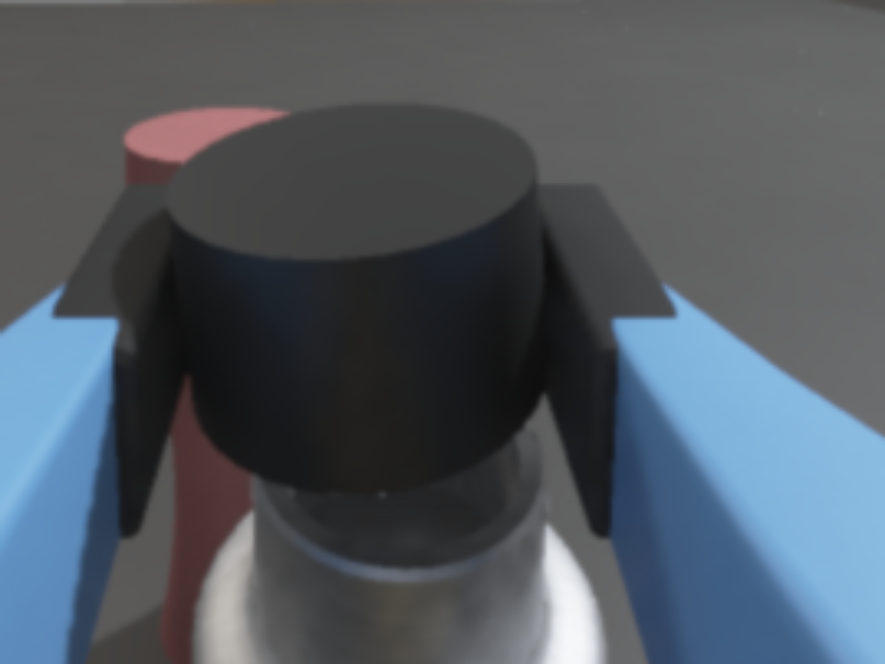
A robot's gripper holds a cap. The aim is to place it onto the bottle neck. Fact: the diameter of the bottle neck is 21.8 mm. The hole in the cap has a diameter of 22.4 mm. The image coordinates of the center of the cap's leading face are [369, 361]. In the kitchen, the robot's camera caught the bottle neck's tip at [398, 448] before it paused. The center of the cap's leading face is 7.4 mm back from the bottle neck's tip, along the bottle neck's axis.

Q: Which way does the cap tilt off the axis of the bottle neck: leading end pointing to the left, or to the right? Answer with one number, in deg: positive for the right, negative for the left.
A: 5

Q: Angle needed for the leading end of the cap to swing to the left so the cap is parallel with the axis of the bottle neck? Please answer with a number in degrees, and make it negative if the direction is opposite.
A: 5

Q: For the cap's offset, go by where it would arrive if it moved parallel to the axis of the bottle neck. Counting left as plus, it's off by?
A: 2.2 mm

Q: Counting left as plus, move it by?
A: -2.2 mm

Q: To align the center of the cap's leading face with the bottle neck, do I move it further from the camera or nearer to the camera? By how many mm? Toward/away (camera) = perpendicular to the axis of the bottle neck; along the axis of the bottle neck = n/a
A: 0.6 mm further
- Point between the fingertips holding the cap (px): [362, 250]
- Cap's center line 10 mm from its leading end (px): [357, 232]
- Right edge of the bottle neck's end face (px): [539, 452]
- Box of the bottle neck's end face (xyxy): [258, 361, 541, 568]
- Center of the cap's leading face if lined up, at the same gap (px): [399, 357]
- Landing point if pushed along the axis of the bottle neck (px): [368, 453]
